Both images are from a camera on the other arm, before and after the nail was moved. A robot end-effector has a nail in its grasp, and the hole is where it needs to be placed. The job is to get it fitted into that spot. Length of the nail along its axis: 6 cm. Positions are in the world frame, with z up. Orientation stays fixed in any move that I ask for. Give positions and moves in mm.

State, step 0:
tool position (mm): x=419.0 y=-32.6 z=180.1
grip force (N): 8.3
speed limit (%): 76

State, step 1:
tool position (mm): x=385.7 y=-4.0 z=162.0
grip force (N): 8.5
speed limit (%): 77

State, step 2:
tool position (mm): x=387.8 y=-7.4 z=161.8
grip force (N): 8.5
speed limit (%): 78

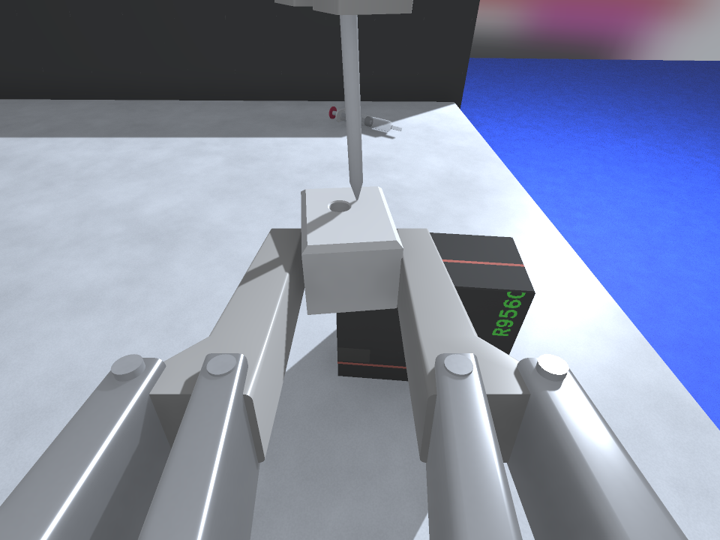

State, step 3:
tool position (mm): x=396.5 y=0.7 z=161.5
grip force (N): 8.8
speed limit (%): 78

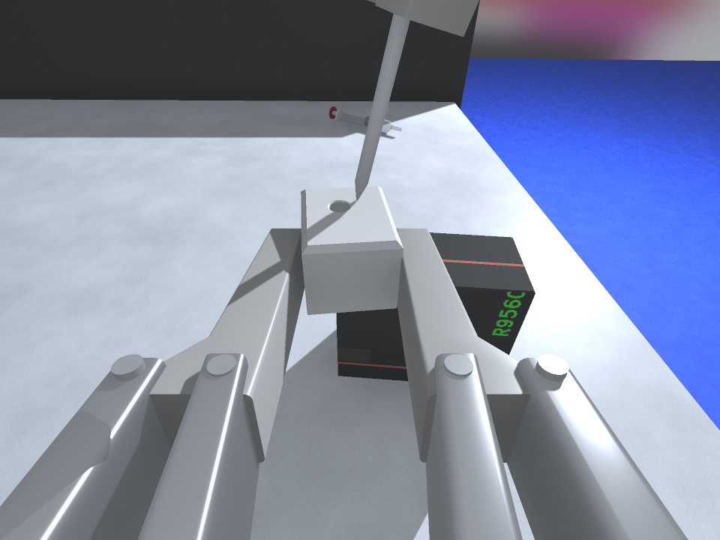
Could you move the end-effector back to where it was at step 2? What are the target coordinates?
x=387.8 y=-7.4 z=161.8

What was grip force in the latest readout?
8.8 N

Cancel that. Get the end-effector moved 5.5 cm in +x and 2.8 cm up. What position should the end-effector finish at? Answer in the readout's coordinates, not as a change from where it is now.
x=451.5 y=0.7 z=189.5
